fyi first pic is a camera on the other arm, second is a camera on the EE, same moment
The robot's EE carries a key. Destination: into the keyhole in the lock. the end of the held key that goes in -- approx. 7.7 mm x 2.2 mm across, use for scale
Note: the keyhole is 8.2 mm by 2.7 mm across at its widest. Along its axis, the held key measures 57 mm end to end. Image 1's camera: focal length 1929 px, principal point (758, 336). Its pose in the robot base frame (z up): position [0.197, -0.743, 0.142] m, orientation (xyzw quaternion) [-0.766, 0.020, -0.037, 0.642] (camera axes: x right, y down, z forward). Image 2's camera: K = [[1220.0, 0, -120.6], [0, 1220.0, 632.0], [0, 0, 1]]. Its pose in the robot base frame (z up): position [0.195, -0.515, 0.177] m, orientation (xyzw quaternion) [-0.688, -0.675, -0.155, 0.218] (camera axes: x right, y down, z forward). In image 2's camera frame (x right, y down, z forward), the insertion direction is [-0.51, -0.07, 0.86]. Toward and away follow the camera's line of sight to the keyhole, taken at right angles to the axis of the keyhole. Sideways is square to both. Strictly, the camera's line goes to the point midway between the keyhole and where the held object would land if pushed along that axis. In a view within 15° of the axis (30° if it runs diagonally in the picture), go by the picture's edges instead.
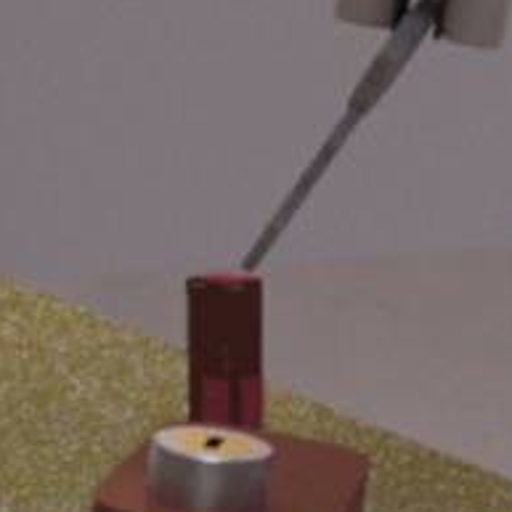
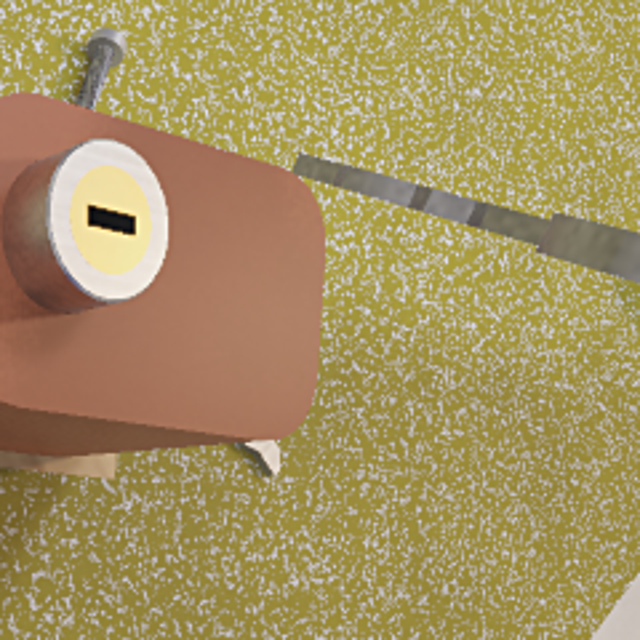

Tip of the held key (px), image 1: (246, 269)
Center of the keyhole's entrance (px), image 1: (213, 442)
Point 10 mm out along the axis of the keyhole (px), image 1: (222, 387)
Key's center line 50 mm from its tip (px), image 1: (412, 30)
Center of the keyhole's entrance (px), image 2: (111, 220)
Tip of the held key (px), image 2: (302, 165)
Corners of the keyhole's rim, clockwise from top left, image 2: (87, 203), (136, 215), (134, 237), (85, 225)
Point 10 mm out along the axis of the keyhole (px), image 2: (166, 202)
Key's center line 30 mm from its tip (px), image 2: (541, 232)
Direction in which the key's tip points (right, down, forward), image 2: [-0.43, -0.49, 0.76]
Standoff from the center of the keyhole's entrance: 31.3 mm
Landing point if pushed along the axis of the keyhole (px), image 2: (106, 228)
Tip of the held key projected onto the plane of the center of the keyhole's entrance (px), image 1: (219, 445)

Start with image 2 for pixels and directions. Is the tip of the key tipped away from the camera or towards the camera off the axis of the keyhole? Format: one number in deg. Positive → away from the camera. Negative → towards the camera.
11

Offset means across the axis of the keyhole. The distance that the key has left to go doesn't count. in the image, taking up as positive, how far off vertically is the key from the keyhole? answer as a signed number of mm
-0.7 mm

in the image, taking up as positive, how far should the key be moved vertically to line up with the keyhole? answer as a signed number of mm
+0.7 mm

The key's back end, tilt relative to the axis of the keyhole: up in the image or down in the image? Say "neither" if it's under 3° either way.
Down

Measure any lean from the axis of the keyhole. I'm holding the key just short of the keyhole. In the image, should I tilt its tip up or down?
Down

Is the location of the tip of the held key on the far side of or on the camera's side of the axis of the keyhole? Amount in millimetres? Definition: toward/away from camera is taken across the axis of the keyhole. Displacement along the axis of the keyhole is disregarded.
Camera's side, 1.1 mm

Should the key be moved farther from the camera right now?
Yes

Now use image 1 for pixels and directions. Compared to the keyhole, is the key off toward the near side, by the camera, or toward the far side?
Toward the near side, 0.9 mm.
